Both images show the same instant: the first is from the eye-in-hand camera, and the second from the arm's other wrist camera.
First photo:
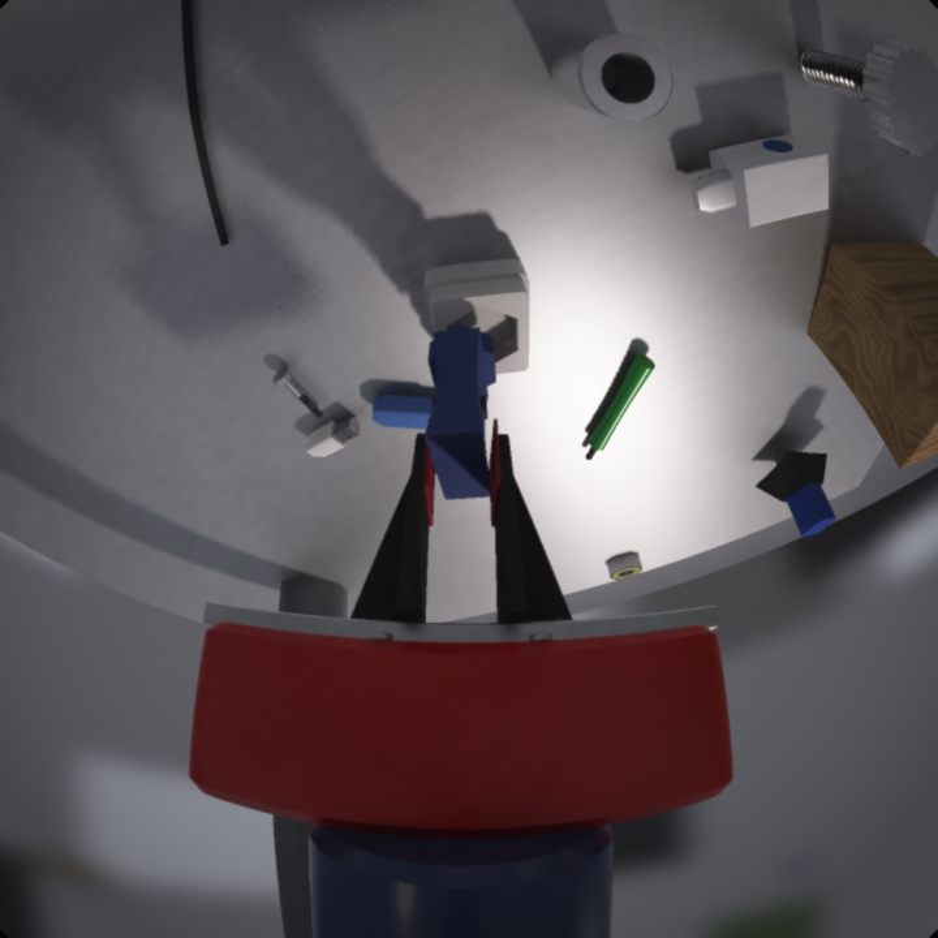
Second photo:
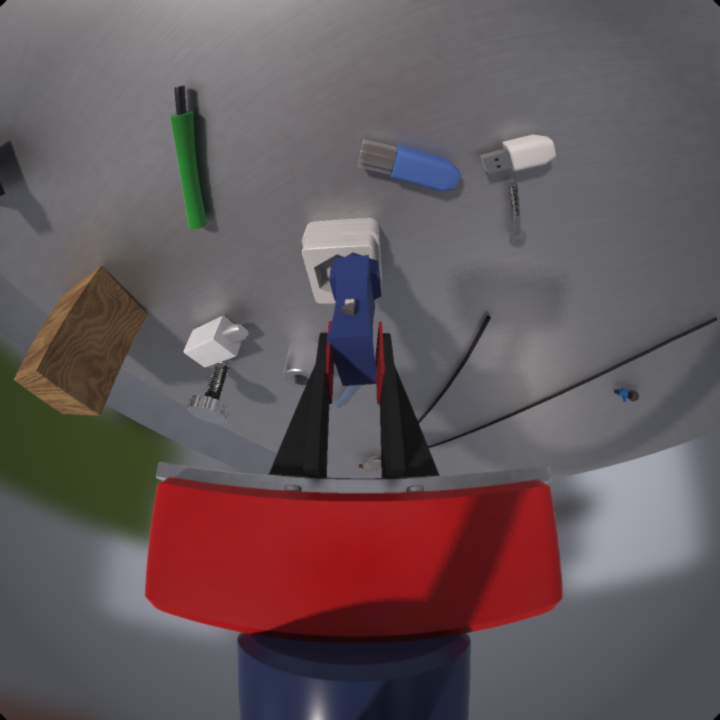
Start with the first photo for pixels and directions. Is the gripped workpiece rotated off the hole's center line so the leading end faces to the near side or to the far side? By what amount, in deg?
0 degrees
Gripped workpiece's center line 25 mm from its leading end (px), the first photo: [462, 397]

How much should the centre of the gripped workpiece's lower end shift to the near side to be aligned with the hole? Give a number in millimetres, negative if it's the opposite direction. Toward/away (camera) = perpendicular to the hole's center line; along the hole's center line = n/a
4

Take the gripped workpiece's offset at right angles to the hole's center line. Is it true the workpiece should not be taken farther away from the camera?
Yes
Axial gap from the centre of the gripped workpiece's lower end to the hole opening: 1 mm
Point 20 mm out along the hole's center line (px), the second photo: [336, 305]
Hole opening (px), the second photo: [341, 277]
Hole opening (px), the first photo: [483, 338]
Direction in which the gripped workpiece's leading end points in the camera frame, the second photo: [0.00, -0.83, 0.56]
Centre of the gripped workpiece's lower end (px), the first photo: [463, 350]
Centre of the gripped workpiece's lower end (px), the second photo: [356, 272]

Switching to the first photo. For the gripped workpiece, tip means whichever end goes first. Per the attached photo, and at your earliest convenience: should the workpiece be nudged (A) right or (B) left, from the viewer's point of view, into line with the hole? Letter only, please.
A

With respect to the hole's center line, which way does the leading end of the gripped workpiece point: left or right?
Right

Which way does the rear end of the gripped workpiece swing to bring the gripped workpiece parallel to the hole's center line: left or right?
Right
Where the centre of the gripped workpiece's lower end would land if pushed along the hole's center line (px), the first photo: [463, 349]
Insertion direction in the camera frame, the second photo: [0.07, -0.83, 0.55]
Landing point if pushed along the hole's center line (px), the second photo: [356, 271]
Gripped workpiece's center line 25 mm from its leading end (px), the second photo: [355, 308]
